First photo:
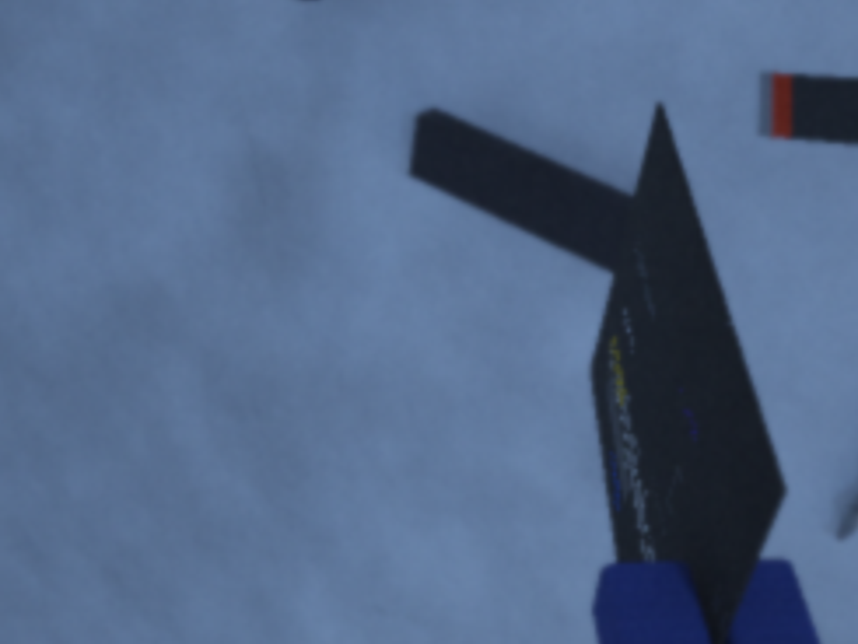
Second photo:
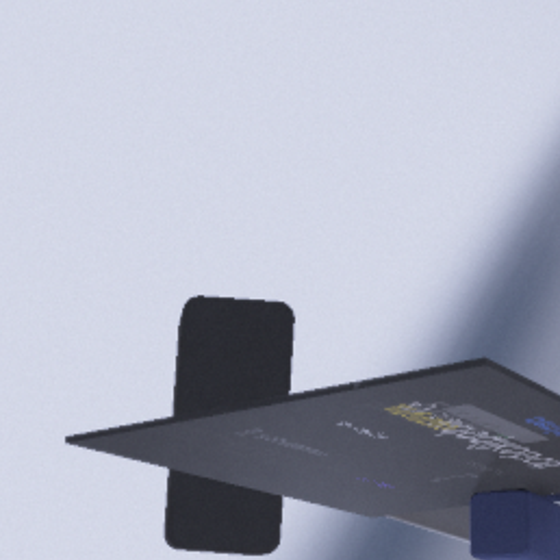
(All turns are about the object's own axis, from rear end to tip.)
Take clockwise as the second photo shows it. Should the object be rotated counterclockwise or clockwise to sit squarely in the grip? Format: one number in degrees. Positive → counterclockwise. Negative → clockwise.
-4
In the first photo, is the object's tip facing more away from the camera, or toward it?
away
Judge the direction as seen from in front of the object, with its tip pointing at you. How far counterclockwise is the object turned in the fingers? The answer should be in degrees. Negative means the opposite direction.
4
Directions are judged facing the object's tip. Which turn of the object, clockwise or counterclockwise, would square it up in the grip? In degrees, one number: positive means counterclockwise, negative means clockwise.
-4
